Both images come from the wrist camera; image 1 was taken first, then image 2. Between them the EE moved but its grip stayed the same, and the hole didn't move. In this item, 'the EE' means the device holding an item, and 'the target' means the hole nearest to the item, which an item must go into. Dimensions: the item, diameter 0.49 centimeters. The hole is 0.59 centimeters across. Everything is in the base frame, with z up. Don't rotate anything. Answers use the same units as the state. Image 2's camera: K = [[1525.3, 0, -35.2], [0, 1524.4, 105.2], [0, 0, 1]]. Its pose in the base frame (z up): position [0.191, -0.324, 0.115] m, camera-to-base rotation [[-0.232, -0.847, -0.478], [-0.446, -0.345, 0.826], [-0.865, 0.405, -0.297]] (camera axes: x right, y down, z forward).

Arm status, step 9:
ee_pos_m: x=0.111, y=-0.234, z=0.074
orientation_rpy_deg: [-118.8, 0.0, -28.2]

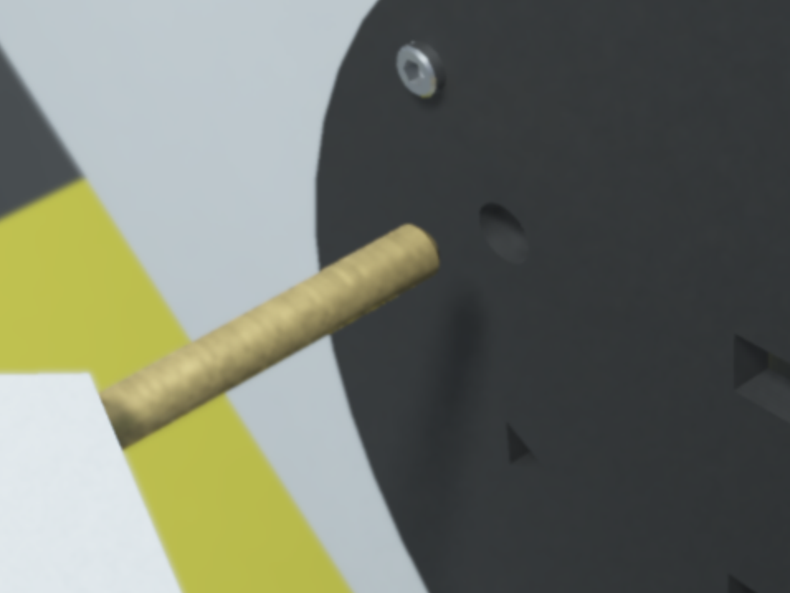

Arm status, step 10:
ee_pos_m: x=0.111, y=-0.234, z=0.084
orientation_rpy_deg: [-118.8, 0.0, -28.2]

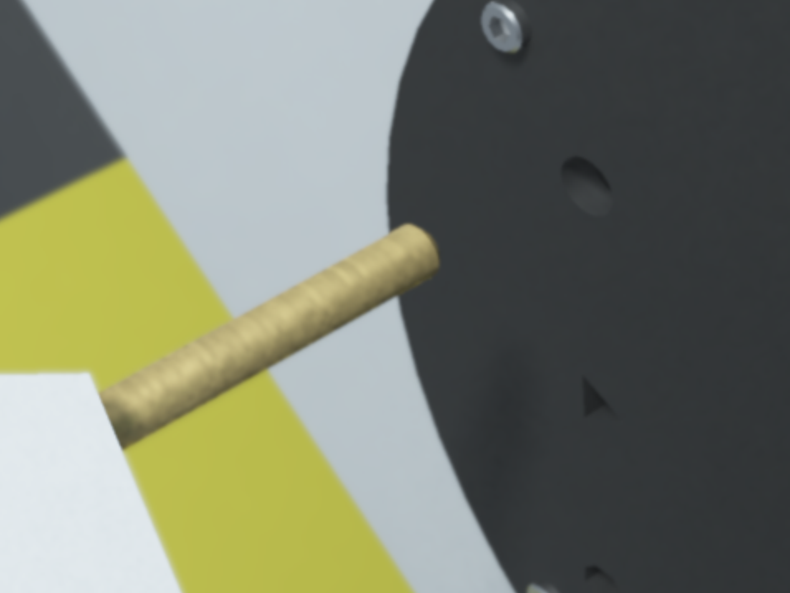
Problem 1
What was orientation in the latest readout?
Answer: [-118.8, 0.0, -28.2]

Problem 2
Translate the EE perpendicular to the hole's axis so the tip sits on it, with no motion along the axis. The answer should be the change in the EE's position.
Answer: x=-0.002, y=-0.001, z=0.000

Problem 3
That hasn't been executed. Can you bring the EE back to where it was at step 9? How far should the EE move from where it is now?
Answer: x=0.000, y=0.000, z=-0.010

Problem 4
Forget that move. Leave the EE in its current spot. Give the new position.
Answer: x=0.111, y=-0.234, z=0.084
